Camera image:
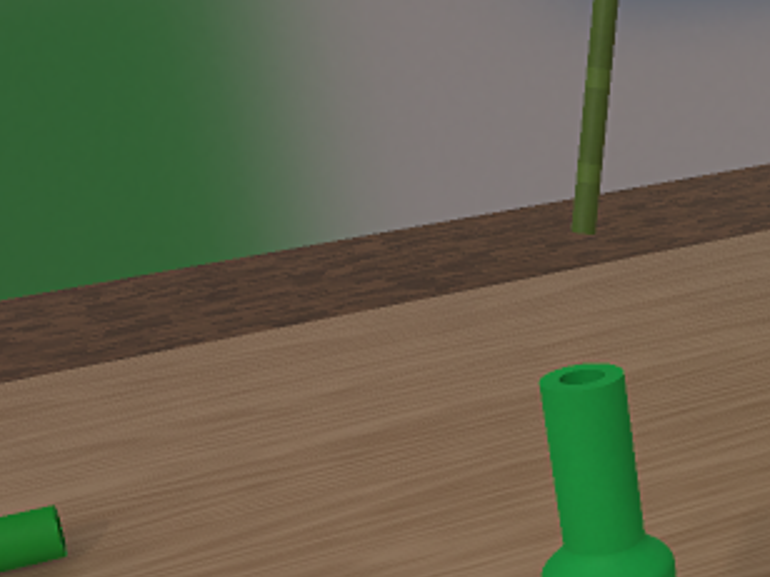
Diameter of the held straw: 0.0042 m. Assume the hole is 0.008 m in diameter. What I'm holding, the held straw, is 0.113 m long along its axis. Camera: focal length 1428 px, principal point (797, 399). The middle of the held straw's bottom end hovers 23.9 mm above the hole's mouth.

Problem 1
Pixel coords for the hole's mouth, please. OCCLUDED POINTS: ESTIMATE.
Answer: (581, 376)

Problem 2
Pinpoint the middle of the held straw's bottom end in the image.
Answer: (583, 232)

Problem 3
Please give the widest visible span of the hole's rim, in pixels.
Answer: 46 px

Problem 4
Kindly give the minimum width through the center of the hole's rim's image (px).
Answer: 14 px

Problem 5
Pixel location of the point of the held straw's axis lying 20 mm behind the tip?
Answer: (594, 115)

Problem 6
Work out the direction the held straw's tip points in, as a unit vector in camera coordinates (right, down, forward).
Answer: [-0.13, 0.97, 0.22]

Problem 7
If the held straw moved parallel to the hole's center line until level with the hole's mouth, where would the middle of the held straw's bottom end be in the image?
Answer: (601, 363)

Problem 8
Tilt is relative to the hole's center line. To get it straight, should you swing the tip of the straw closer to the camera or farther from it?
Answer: farther

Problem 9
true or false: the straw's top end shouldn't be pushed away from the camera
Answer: true

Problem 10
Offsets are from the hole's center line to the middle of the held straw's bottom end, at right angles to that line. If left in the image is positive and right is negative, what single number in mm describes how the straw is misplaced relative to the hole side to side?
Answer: -3.7 mm

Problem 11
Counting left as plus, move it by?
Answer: 3.7 mm

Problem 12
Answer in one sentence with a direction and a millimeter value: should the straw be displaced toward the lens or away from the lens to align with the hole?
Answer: It should be displaced 6.3 mm toward the lens.
